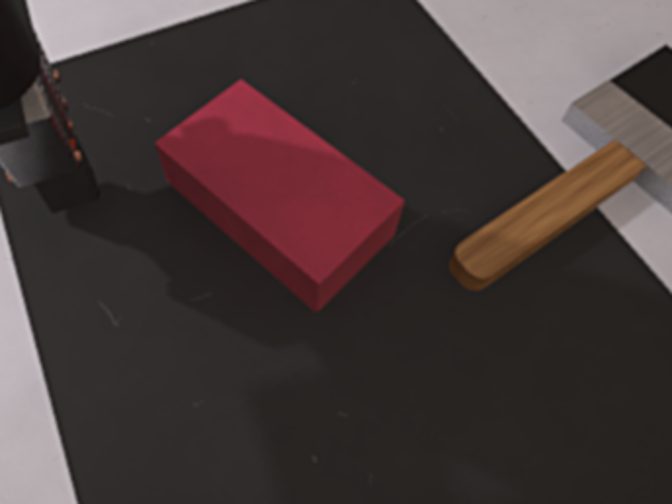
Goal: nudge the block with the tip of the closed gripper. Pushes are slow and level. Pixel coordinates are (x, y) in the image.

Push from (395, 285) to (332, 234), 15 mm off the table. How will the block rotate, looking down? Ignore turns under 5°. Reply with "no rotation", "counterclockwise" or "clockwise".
no rotation
